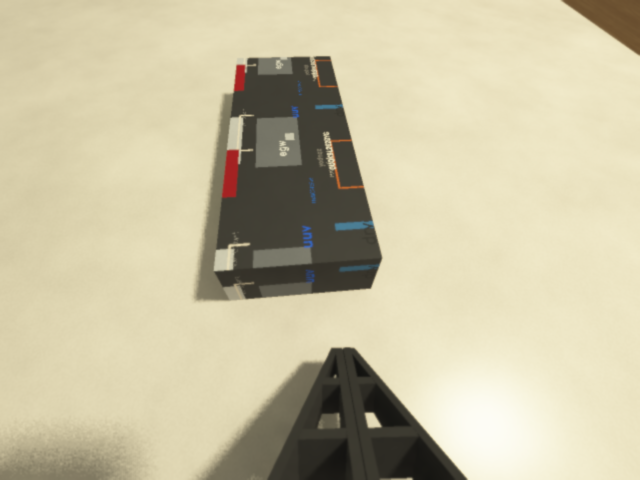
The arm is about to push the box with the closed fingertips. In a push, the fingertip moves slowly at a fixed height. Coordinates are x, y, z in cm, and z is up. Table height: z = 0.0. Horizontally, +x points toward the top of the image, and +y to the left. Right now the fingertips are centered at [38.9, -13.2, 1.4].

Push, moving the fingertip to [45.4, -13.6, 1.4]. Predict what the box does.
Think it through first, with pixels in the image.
The push goes from [342, 357] to [346, 202].
In the image, it goes mostly up.
The center of mass is at [291, 151].
The push's line passes right of the center of mass.
Pushing up, right of the center of mass, turns it counterclockwise.
Answer: It slides, and turns counterclockwise by about 10° (seen from above).

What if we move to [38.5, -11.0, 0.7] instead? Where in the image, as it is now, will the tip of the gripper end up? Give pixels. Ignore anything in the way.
[273, 377]

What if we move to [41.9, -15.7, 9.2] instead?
[538, 34]

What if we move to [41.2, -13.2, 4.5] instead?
[348, 239]

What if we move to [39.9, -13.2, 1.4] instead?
[341, 326]
